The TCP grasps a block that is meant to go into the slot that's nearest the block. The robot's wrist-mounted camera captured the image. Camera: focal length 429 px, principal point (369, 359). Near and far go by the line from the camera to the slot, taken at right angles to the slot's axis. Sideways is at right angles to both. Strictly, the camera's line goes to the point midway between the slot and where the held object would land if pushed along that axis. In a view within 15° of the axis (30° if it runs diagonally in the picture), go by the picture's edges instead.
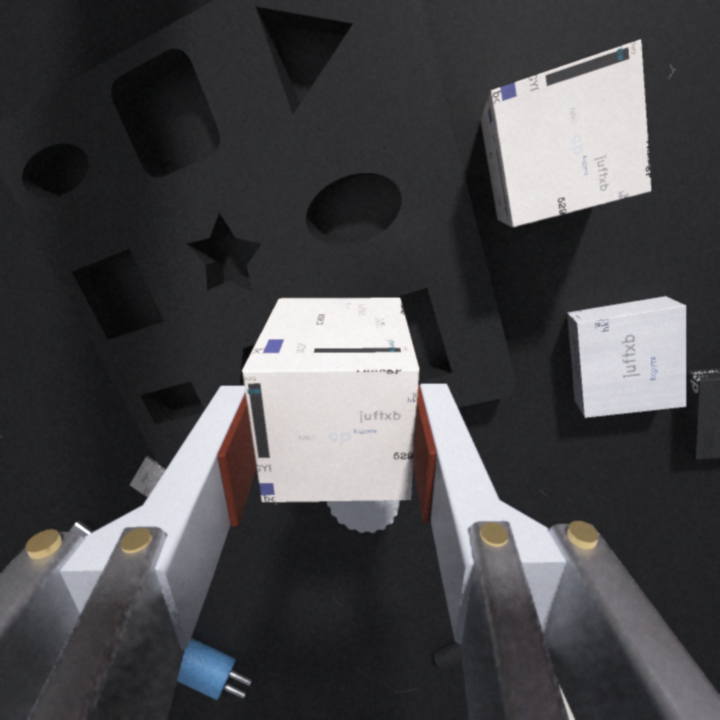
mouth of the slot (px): (396, 343)
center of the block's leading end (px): (341, 352)
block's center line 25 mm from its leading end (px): (338, 383)
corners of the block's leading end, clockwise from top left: (279, 298), (399, 297), (396, 400), (289, 401)
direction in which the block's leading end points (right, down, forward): [-0.02, -0.45, 0.89]
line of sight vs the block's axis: 26 deg
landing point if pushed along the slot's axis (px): (364, 320)
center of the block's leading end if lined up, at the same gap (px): (381, 381)
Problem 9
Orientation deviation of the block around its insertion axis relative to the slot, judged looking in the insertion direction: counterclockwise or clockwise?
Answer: clockwise
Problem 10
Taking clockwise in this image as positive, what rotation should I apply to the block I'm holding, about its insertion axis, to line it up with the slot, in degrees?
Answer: -19°
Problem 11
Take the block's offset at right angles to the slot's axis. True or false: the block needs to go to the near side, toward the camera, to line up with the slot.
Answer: False
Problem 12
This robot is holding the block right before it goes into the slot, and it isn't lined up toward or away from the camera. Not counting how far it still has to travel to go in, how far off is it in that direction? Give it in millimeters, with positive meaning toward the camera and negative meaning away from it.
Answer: +3.0 mm
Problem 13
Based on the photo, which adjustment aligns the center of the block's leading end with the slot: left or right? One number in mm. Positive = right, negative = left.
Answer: 19.6
